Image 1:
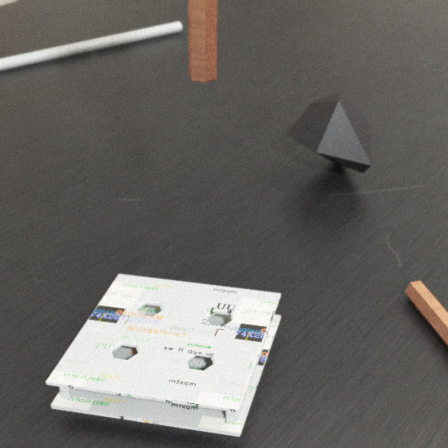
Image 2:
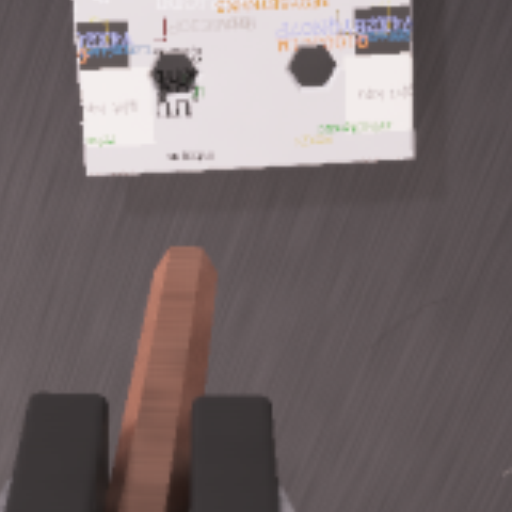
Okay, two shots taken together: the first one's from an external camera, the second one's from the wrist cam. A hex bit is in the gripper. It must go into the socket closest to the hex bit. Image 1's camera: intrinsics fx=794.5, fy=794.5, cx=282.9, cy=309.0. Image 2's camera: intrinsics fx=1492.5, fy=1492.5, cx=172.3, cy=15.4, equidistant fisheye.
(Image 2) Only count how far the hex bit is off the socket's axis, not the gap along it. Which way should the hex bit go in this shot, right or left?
It should go left.
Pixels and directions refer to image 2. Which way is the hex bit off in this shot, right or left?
It's off to the right.
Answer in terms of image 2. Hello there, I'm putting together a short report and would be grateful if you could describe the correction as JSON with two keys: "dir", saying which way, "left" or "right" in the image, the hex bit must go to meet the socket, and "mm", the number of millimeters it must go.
{"dir": "left", "mm": 3.2}
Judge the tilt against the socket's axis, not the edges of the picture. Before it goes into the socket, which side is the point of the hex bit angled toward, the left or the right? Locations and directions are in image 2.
It's angled toward the right.
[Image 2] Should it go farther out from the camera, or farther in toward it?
Farther in toward the camera, 3.8 mm.
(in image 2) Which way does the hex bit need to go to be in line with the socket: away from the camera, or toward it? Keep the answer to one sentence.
It needs to go toward the camera.
